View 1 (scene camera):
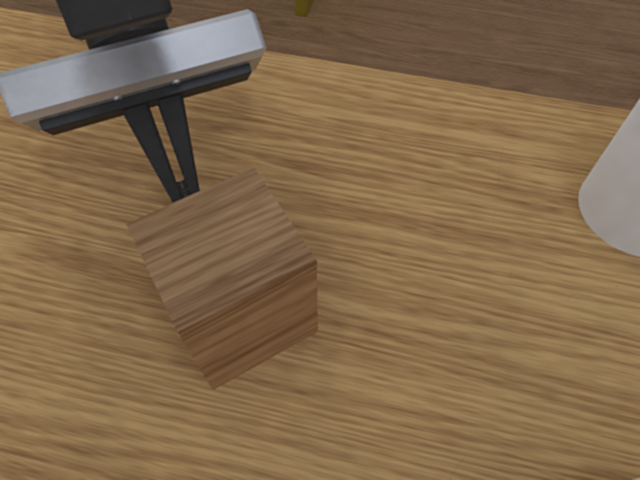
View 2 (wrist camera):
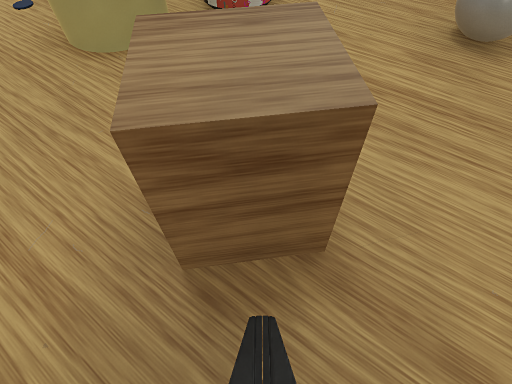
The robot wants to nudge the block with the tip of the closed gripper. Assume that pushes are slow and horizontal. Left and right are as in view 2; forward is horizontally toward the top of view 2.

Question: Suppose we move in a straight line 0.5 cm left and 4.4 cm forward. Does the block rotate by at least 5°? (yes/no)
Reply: no
